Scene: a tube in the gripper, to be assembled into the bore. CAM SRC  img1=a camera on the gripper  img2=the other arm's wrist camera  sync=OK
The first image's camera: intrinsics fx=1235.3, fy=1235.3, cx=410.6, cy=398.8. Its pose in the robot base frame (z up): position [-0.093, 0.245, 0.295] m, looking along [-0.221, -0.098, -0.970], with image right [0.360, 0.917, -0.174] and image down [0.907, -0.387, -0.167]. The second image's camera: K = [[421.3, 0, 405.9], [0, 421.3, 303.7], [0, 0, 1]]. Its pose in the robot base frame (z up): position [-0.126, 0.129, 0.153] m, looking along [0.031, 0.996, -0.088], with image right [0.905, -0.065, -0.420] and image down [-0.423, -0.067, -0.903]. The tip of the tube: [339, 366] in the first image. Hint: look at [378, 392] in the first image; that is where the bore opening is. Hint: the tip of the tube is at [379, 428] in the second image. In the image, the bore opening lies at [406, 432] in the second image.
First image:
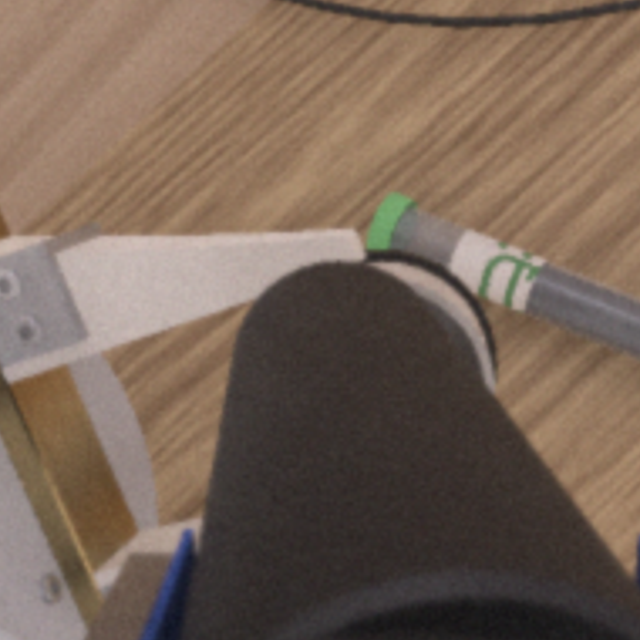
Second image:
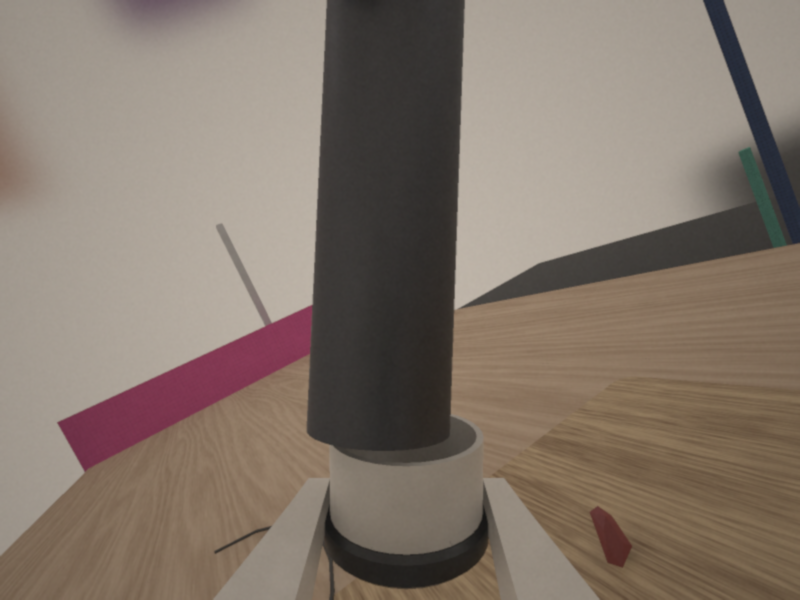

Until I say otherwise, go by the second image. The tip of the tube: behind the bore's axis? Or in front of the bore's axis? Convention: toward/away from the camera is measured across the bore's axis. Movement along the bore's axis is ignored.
in front
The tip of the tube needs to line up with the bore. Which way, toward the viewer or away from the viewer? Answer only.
away
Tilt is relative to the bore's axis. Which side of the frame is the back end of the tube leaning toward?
Right
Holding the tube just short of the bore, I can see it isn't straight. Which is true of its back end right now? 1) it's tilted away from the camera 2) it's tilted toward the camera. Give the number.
1
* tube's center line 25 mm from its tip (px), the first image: [349, 406]
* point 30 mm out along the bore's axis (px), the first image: [370, 446]
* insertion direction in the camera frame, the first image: [0.01, -0.23, 0.97]
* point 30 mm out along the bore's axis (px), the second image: [406, 301]
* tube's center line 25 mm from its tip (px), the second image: [383, 315]
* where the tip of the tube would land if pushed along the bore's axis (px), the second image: [379, 438]
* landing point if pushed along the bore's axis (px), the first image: [340, 363]
